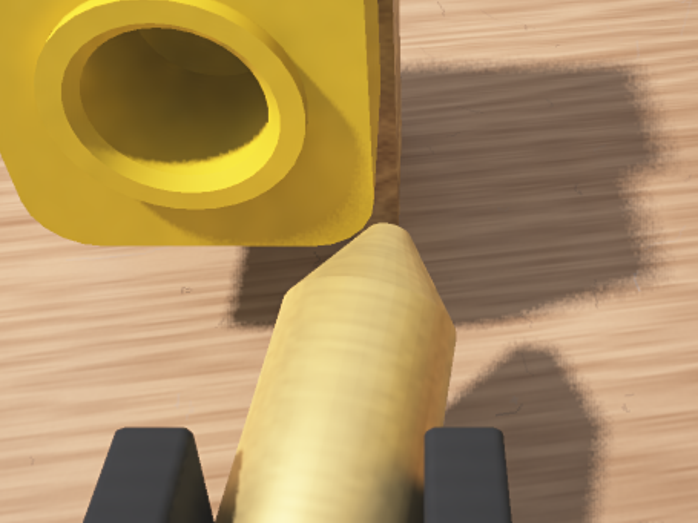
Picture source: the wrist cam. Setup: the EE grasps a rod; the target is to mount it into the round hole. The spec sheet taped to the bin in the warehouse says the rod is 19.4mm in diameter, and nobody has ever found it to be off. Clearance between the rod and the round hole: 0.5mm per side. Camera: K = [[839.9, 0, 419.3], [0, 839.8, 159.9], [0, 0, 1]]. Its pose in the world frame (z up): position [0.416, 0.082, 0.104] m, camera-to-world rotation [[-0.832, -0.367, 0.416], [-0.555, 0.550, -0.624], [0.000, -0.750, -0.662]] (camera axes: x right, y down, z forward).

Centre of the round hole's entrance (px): (172, 115)
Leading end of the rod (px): (388, 236)
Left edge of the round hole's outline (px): (75, 97)
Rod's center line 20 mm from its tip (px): (352, 396)
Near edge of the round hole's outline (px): (176, 37)
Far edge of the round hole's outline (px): (168, 181)
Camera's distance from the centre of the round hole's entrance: 9.5 cm
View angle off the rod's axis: 57°
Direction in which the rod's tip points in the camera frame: [0.17, -0.76, 0.62]
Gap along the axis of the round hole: 3 mm
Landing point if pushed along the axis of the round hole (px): (389, 217)
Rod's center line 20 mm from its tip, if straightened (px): (383, 382)

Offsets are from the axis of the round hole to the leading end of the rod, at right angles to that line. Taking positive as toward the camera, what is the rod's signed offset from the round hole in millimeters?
-10 mm

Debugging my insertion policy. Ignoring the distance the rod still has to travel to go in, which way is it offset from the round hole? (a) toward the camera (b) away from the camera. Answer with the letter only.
b

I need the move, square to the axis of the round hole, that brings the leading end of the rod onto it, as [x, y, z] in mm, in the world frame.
[19.2, 12.8, 15.7]

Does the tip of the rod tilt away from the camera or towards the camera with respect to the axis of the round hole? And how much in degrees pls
11° towards

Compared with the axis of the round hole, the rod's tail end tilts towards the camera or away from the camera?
Away

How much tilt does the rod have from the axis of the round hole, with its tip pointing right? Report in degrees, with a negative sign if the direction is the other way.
+7

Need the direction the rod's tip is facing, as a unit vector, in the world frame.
[0.40, -0.90, 0.16]

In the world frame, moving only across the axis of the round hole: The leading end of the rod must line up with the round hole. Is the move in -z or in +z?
+z

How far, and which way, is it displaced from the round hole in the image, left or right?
26 mm right

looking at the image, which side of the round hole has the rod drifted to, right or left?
right

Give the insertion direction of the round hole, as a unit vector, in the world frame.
[0.56, -0.83, 0.00]
